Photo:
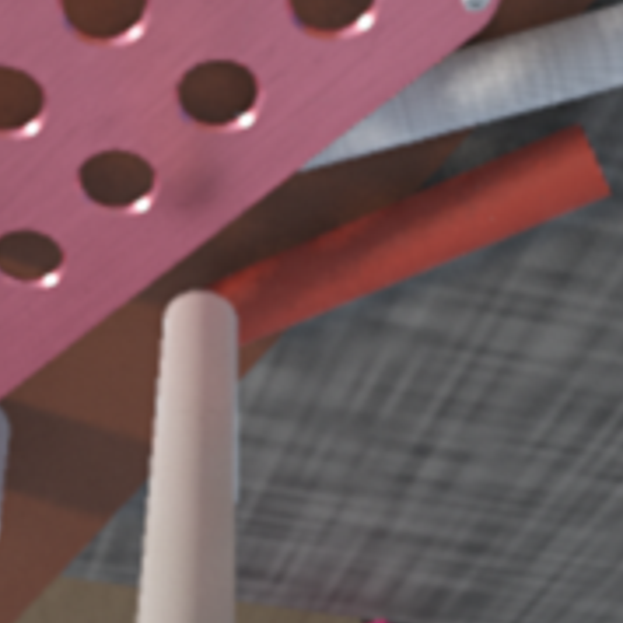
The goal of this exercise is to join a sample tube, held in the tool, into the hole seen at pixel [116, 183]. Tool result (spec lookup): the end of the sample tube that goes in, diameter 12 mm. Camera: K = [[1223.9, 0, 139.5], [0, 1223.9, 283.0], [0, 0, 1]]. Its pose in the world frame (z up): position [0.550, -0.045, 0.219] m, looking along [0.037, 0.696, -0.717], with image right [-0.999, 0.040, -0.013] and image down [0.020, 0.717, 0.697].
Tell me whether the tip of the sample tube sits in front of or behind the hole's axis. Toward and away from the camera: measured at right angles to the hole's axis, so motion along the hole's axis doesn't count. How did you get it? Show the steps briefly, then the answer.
Tip at (200, 317), hole at (116, 183)
Gap along the axis ≈ 16.4 mm
Pushed straight in, it lands at (198, 252)
Its miss has a component of 69.1 px away from the viewer
Scale that way ≈ 4.3 px/mm
Offset = 69.1 / 4.3 = 16.1 mm
=> behind

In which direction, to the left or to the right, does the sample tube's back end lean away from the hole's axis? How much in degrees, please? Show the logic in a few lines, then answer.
Tip at (200, 317)
50 mm back along its center line: (190, 530)
If it were straight, that would be at (209, 572)
The difference has a component of 19.7 px to the left
At about 7.23 px/mm, that's 19.7 / 7.23 = 2.7 mm
Its back end leans asin(2.7 / 50) = 3° that way, so its tip points to the right
=> left, 3 degrees

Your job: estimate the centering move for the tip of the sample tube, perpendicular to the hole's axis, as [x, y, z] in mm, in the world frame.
[13.9, -16.5, 0.0]

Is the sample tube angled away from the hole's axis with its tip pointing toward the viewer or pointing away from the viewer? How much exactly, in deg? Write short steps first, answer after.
If it were straight, the sample tube would be seen about 46° from end-on
It's seen about 36° from end-on
Its back end leans 46 - 36 = 10° toward the viewer, so its tip points away from the viewer
=> away, 10 degrees

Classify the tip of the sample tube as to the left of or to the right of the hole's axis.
right

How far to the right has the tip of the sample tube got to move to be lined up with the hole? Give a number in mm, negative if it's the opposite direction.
-14.4

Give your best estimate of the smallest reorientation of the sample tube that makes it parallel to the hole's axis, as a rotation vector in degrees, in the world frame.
[-10, -3, 0]

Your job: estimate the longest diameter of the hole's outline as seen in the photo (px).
75 px

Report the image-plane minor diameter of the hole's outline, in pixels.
58 px

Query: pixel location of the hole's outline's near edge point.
(116, 153)

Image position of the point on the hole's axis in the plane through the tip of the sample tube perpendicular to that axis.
(114, 248)
